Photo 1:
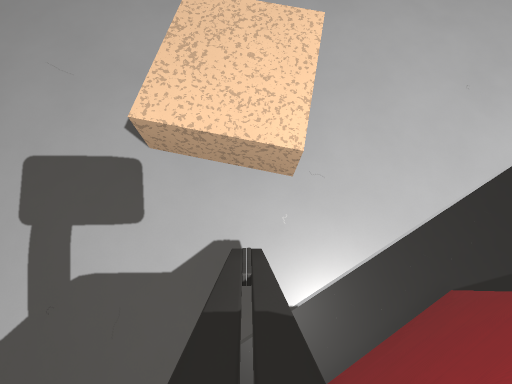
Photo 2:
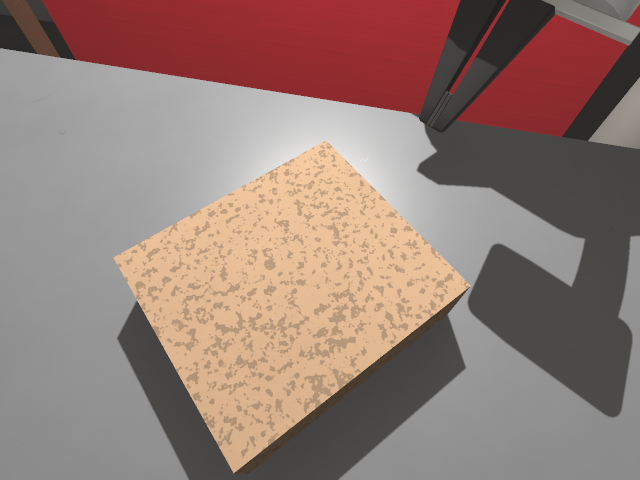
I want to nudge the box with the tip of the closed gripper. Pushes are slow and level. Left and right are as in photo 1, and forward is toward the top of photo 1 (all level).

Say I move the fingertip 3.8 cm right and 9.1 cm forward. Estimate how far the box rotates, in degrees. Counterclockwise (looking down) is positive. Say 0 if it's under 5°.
20

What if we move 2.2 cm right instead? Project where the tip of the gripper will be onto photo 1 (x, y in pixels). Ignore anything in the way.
(289, 253)

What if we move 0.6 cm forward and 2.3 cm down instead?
(246, 247)
